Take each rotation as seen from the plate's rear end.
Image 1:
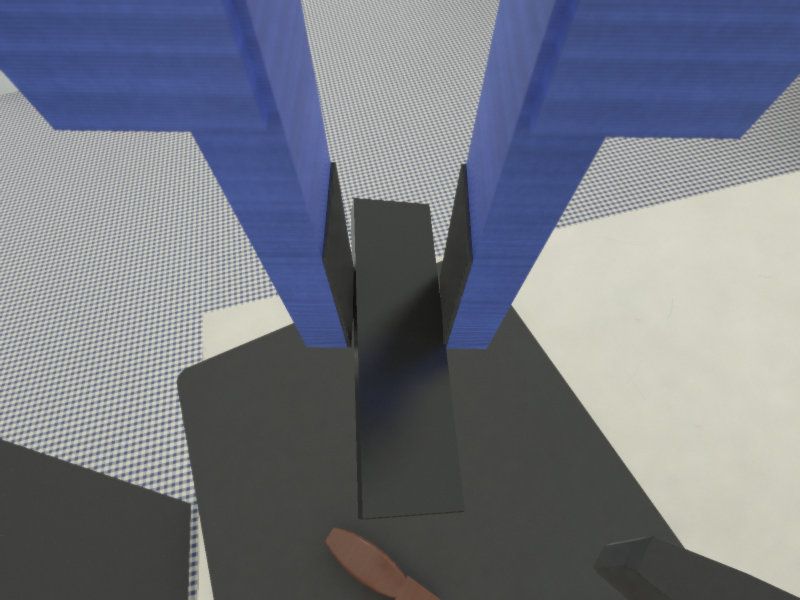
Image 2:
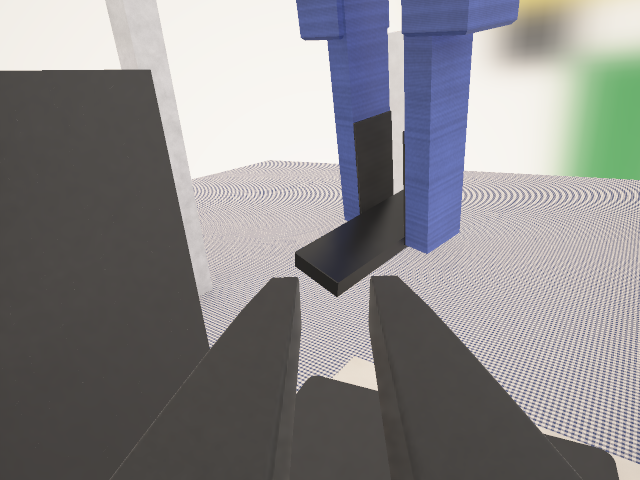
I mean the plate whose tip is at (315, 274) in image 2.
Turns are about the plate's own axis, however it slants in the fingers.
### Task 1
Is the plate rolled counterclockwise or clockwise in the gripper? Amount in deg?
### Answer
counterclockwise, 12°
